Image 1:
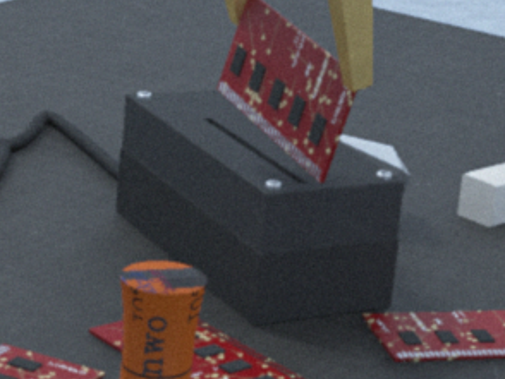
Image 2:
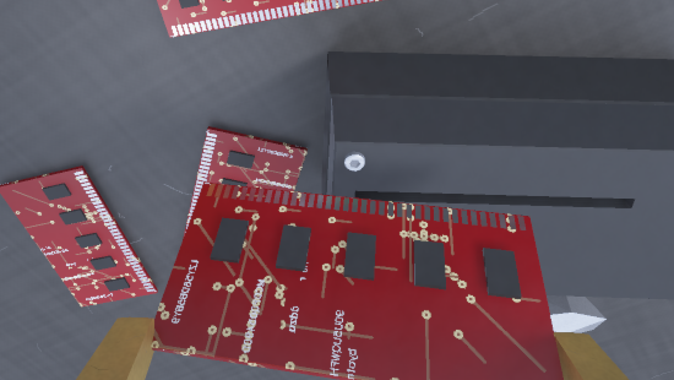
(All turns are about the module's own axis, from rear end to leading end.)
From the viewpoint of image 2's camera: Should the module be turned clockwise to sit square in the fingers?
yes
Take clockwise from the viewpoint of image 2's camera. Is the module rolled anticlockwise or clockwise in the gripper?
anticlockwise
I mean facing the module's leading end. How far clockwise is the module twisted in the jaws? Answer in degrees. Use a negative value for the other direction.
3
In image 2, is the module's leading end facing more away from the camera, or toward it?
away
